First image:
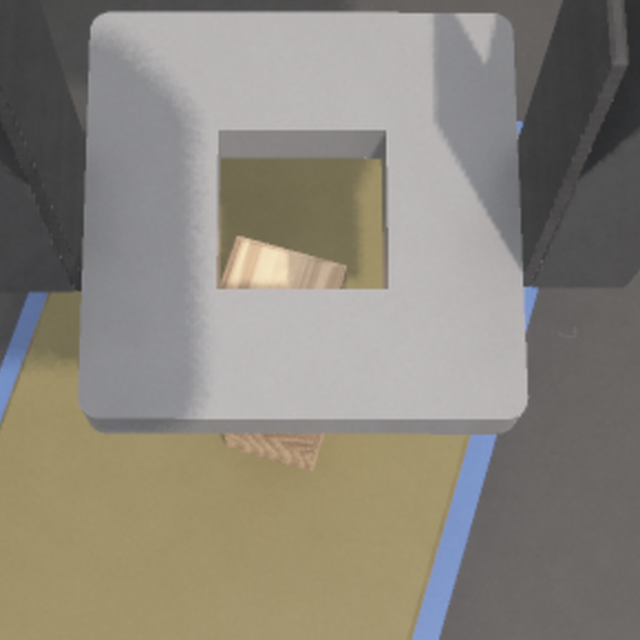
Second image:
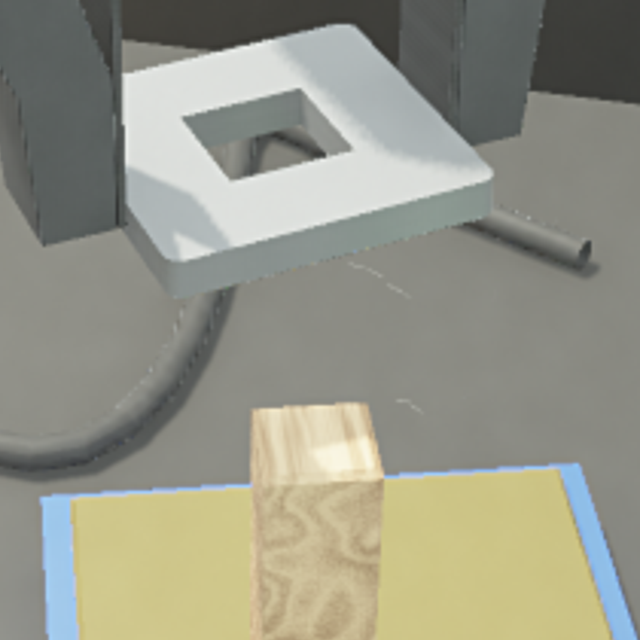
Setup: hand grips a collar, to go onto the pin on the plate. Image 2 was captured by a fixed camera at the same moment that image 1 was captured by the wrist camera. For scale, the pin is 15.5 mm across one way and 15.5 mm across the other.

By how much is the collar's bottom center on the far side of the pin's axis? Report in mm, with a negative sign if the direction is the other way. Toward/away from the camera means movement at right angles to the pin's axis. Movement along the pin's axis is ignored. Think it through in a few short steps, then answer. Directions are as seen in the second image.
The second image: bottom at (267, 171), pin at (317, 438)
The first image: bottom at (301, 233), pin at (274, 299)
Let g be the gap along the axis, d the offset away from the second image's camera, and s the offset to the right in the second image
s ≈ -7.1 mm
In the second image it looks 32.8 mm out along the axis: 0.77 g + 0.63 d + 0.01 s = 32.8
In the first image it looks 6.3 mm out along the axis: 0.39 g - 0.81 d + 0.44 s = 6.3
Solving: g = 37.5 mm, d = 6.4 mm
So: 6.4
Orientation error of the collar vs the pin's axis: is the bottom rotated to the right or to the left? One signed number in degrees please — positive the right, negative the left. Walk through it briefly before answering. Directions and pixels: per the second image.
Bottom at (267, 171)
10 mm back along its center line: (265, 101)
If it were straight, that would be at (268, 102)
The difference has a component of 3.1 px to the left
At about 8.23 px/mm, that's 3.1 / 8.23 = 0.4 mm
Its tail end leans asin(0.4 / 10) = 2° that way, so its bottom points to the right
So: 2
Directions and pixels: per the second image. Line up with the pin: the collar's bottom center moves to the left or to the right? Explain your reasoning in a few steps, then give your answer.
Bottom at (267, 171), pin at (317, 438)
Gap along the axis ≈ 37.3 mm
Pushed straight on, it lands at (264, 406)
Its miss has a component of 53.6 px to the left
Scale that way ≈ 7.58 px/mm
Offset = 53.6 / 7.58 = 7.1 mm
So: right
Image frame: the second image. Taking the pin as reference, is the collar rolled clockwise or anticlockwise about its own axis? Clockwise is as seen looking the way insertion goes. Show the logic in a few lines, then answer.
Across its bottom, its midline runs from (108, 211) to (420, 132)
Matched to the pin, that would run from (98, 184) to (435, 157)
So it's rolled about 17° anticlockwise
So: anticlockwise
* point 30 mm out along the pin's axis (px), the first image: (266, 189)
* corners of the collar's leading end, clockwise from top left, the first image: (98, 44), (502, 45), (517, 435), (86, 434)
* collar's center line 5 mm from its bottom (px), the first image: (302, 211)
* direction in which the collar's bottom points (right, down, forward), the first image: [0.00, 0.19, 0.98]
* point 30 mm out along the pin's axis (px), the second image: (323, 250)
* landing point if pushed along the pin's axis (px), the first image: (303, 361)
